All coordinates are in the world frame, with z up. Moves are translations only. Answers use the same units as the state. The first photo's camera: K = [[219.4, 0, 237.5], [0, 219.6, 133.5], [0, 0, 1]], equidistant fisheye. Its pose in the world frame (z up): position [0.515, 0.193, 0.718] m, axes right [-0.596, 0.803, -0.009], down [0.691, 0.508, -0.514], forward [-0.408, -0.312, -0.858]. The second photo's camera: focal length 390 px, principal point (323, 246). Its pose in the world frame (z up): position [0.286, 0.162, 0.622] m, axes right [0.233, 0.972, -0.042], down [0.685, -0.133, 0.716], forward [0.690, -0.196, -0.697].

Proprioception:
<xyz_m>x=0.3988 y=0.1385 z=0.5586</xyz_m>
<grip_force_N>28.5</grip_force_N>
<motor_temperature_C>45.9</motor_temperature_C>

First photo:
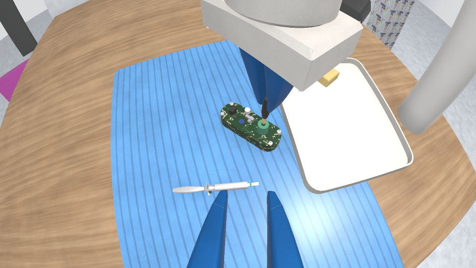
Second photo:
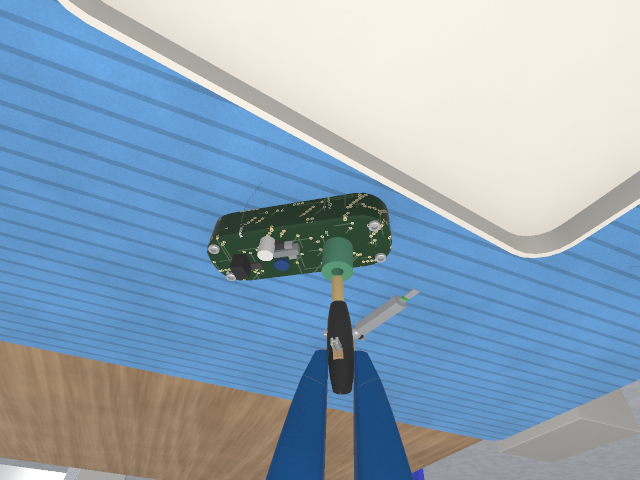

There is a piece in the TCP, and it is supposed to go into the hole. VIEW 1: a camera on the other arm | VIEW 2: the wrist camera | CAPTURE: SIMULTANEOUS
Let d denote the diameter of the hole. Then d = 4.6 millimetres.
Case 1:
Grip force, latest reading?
28.5 N
